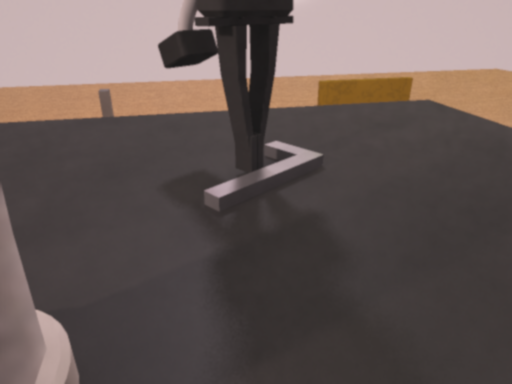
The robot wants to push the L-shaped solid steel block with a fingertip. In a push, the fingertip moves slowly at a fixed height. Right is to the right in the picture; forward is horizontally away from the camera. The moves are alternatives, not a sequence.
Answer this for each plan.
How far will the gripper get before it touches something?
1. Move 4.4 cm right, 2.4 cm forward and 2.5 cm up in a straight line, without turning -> All the way
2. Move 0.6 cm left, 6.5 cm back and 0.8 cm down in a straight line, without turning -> About 1.2 cm
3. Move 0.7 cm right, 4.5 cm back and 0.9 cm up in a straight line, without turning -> About 1.0 cm
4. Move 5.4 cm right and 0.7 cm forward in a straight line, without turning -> About 1.3 cm
